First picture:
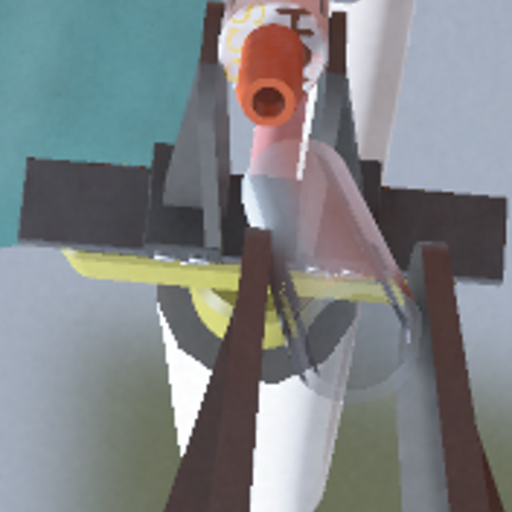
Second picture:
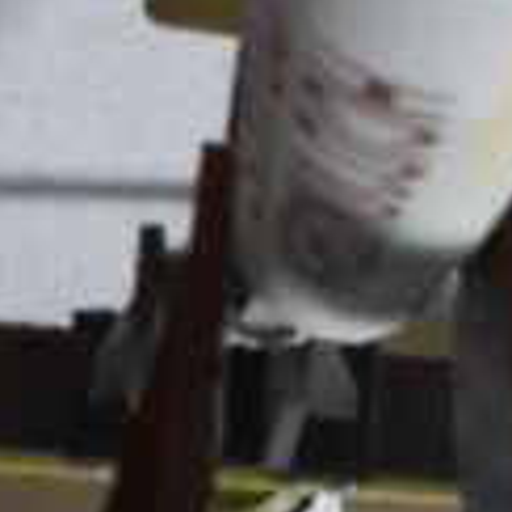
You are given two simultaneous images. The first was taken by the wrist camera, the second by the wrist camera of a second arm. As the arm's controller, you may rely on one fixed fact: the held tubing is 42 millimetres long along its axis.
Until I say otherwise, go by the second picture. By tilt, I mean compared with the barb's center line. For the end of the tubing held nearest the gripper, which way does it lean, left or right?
left
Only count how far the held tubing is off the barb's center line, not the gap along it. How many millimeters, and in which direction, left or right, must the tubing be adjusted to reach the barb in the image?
4.2 mm, right
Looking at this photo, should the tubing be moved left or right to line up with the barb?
It should be moved right.
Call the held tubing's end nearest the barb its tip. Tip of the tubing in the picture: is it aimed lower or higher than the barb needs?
lower
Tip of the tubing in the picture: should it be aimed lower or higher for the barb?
higher
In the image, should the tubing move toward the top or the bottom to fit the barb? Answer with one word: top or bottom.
bottom
